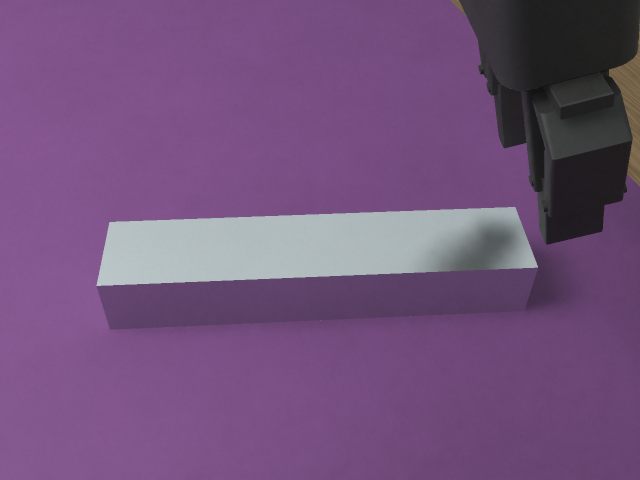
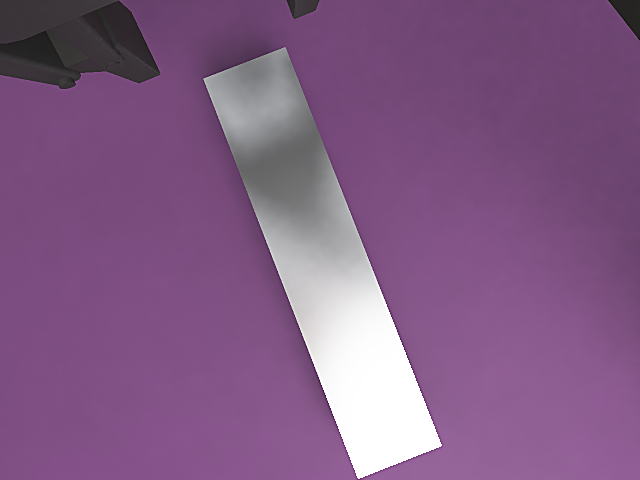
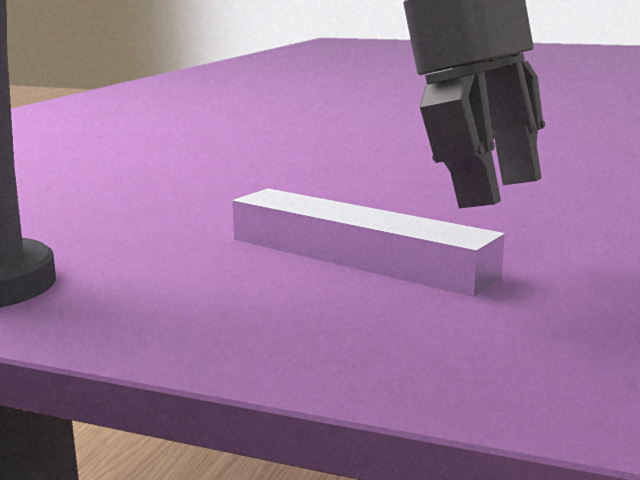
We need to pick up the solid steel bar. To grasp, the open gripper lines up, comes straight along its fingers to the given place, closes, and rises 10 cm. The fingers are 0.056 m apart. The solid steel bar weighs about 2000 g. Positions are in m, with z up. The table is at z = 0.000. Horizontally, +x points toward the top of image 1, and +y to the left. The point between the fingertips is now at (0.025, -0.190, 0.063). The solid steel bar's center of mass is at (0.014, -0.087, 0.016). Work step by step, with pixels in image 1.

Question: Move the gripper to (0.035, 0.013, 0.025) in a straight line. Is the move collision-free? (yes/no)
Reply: Path of the gripper's tip: (546, 179) to (116, 221)
Height above the table: 0.063 m to 0.025 m
After 0.156 m, a finger hits the solid steel bar at (189, 273).
Answer: no
